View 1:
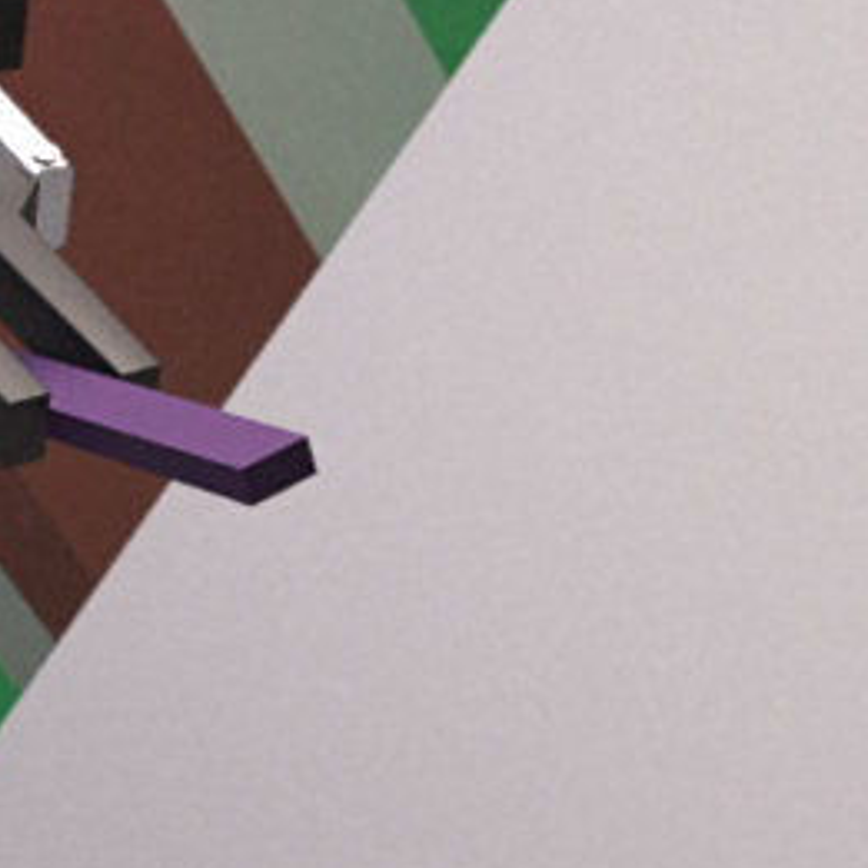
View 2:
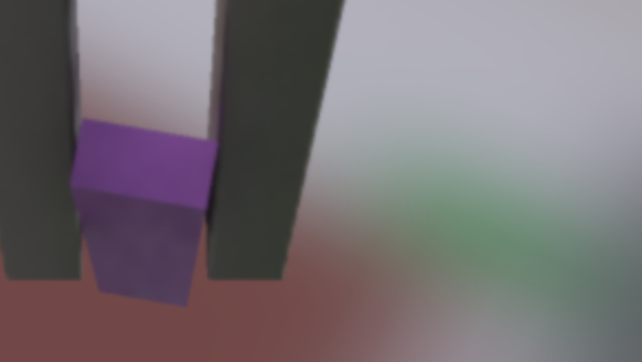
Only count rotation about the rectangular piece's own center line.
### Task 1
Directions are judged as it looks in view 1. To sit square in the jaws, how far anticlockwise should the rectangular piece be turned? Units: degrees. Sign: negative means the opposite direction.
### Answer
-10
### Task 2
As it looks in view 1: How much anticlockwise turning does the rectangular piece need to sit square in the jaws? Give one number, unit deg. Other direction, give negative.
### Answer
-10
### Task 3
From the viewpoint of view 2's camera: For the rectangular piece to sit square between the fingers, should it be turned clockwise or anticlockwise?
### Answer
anticlockwise
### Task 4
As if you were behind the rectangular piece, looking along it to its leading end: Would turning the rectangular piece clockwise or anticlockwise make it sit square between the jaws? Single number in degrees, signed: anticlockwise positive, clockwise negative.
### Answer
+10
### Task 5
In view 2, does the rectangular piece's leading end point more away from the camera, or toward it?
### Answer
away
